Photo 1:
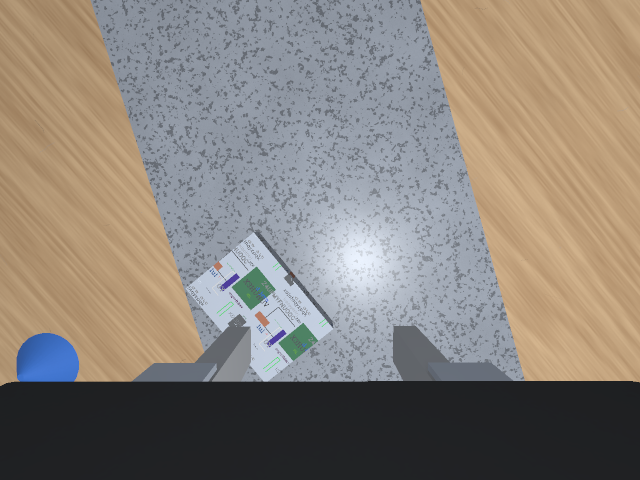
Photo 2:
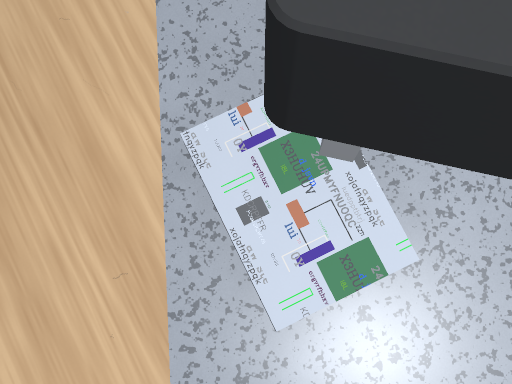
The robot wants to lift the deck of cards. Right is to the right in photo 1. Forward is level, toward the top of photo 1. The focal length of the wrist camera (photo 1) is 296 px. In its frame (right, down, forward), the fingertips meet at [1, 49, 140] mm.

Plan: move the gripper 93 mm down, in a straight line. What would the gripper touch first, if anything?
The deck of cards

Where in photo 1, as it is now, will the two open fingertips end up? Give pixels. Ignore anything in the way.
[279, 296] and [364, 296]

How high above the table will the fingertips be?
6 mm
